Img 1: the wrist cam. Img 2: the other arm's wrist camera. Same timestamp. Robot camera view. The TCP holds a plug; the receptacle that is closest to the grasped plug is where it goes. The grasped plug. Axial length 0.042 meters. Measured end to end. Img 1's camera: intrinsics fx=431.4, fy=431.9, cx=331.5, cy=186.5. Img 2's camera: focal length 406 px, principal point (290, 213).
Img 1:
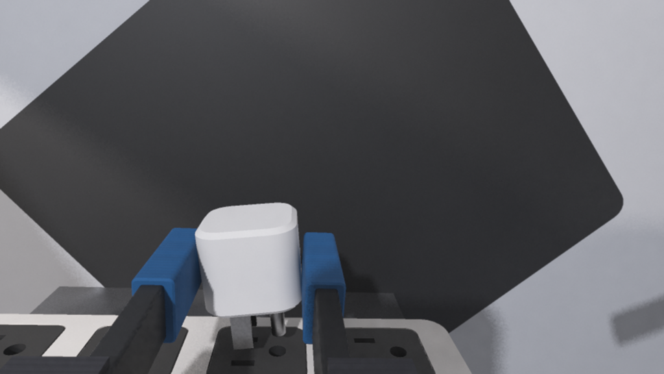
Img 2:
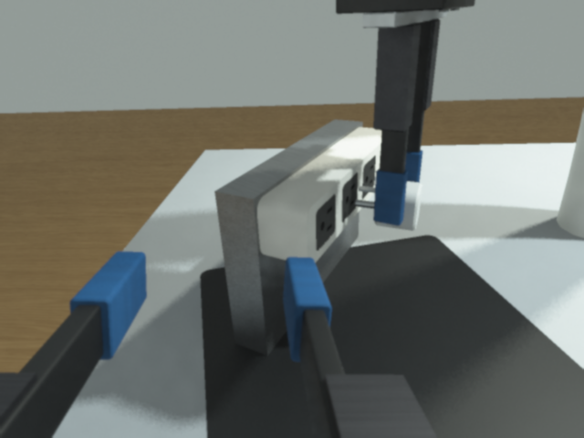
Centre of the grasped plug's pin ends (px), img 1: (261, 335)
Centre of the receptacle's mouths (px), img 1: (260, 350)
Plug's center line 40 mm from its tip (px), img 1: (249, 224)
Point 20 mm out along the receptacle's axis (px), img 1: (261, 298)
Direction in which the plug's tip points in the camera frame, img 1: [0.06, 0.96, 0.26]
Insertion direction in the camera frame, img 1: [-0.07, 0.96, 0.25]
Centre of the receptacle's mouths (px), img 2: (350, 197)
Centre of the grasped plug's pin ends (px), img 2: (357, 199)
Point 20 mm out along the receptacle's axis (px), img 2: (377, 201)
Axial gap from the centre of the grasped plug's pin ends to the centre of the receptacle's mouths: 5.7 mm
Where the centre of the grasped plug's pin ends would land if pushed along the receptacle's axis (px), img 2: (349, 197)
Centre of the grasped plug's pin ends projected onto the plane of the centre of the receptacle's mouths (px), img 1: (261, 349)
